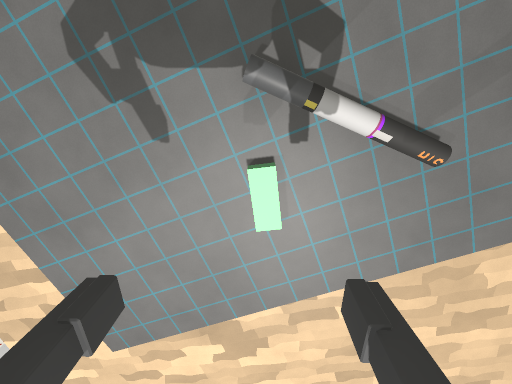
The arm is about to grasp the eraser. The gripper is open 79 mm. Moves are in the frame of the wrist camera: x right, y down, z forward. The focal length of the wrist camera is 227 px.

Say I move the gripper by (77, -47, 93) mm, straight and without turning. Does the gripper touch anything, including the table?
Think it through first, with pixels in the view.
Path of the gripper's tip: (231, 293) to (344, 177)
Height above the table: 100 mm to -6 mm
After 110 mm, a finger hits the eraser at (271, 194).
Answer: Yes

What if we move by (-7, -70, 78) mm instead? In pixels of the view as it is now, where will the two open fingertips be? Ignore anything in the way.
(177, 143) and (290, 144)

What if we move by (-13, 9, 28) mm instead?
(129, 284) and (292, 287)

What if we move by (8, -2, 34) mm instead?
(177, 257) and (333, 260)

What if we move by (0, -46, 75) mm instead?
(185, 177) and (300, 178)

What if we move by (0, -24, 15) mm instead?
(142, 220) and (329, 222)

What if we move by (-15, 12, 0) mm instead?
(80, 325) and (301, 329)

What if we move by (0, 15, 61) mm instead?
(179, 272) and (305, 274)
